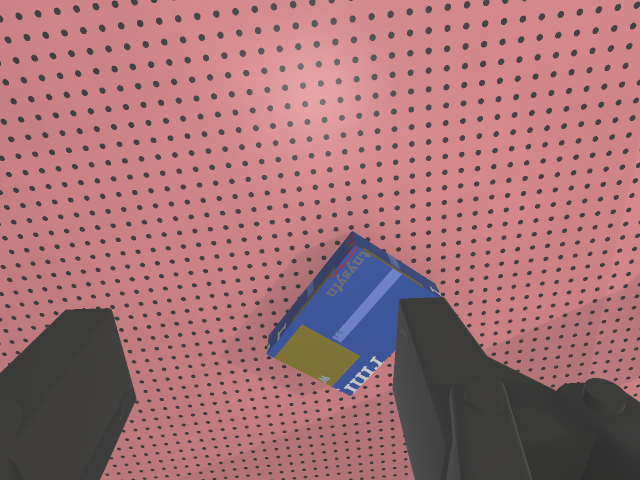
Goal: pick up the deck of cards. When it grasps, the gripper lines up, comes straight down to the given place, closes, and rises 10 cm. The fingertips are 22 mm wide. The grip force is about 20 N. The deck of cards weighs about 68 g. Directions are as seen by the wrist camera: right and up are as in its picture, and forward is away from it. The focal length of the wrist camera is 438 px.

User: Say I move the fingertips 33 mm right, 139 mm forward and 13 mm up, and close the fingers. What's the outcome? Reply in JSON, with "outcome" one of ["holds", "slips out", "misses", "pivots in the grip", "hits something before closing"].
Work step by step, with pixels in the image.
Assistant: Open fingertips: (313, 258) and (414, 255)
Their height above the table: 19 mm
Way in: clear.
Between the pads: nothing. They close 2 mm short of it.
Answer: {"outcome": "misses"}

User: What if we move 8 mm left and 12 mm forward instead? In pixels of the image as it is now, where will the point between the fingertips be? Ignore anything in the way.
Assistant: (230, 337)

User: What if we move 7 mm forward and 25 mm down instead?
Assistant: (265, 466)

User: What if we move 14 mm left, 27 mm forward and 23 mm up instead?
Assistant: (219, 232)

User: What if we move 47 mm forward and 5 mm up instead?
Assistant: (282, 296)

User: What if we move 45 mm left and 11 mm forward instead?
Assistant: (57, 339)

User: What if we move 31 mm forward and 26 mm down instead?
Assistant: (277, 420)

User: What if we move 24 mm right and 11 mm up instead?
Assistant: (387, 295)

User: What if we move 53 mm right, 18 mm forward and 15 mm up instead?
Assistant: (503, 269)
